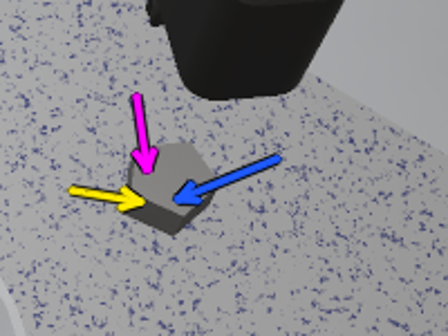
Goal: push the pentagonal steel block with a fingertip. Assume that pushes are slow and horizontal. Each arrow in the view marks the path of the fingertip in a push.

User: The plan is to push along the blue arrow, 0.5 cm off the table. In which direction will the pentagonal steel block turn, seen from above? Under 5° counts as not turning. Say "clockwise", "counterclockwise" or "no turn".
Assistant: clockwise
